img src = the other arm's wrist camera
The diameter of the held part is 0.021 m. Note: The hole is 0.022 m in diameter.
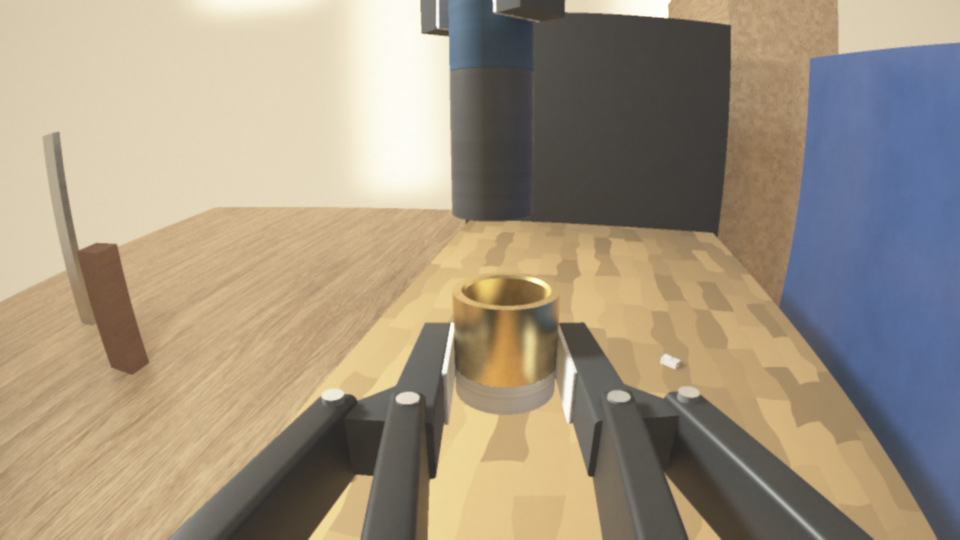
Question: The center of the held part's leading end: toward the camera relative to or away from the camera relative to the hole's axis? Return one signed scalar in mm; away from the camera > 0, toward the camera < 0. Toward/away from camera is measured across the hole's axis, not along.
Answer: 3.6
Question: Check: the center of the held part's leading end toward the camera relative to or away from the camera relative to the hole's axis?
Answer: Away
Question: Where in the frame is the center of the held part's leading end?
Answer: (492, 214)
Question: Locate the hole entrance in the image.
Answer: (506, 289)
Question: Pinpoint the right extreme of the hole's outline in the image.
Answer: (547, 289)
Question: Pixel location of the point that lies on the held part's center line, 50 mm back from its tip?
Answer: (491, 19)
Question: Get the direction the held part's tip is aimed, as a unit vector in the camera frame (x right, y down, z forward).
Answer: [0.01, 0.95, 0.31]
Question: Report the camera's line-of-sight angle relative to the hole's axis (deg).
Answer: 69.8 degrees
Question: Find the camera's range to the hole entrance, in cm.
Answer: 12.4 cm
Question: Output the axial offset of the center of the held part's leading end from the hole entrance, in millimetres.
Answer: 19.2 mm
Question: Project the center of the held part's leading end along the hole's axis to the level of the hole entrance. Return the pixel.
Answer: (492, 284)
